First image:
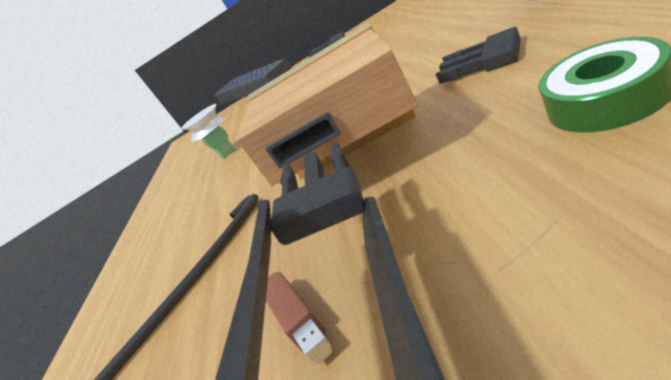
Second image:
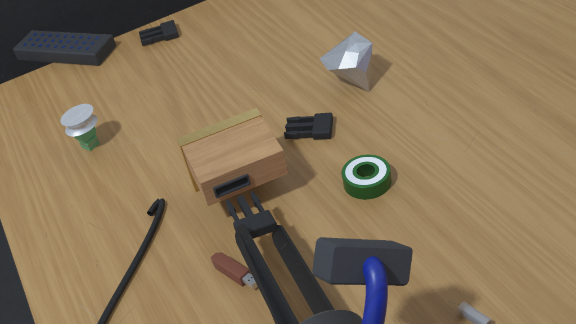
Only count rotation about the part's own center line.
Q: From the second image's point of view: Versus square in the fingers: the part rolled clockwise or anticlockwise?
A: anticlockwise
